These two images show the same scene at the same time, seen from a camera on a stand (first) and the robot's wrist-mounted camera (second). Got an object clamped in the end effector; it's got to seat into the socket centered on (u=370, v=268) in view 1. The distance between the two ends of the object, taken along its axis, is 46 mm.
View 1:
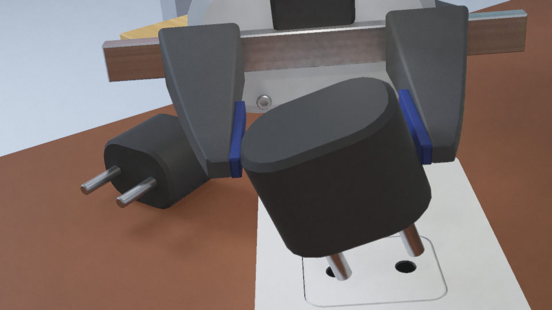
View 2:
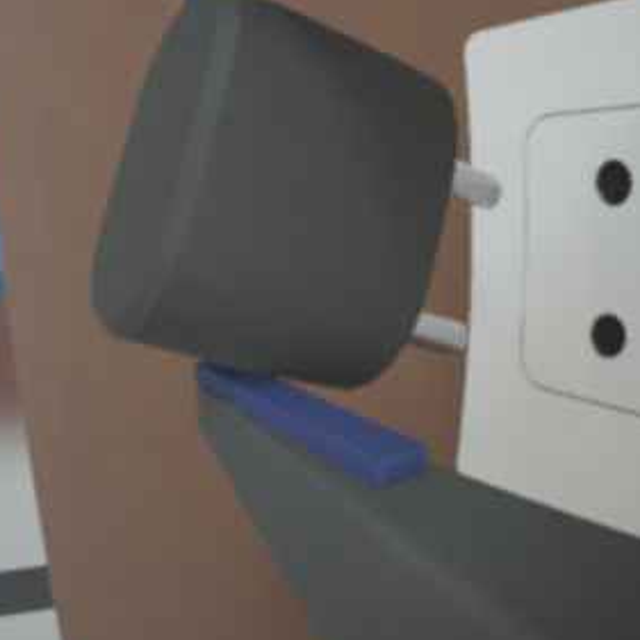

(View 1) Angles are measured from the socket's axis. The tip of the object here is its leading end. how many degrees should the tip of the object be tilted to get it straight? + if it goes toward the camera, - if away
+7°

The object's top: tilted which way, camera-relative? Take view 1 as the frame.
Toward the camera.

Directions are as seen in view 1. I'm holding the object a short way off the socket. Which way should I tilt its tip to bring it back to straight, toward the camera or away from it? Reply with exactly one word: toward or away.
toward

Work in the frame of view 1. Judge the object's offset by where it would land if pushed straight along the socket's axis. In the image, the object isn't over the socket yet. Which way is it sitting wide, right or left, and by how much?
Right, 2.4 mm

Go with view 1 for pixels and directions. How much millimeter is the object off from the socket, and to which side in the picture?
2.4 mm to the right

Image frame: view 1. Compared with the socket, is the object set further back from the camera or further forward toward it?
Further forward

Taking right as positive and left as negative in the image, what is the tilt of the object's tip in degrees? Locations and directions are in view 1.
18°

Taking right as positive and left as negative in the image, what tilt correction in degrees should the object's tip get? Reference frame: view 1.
-18°
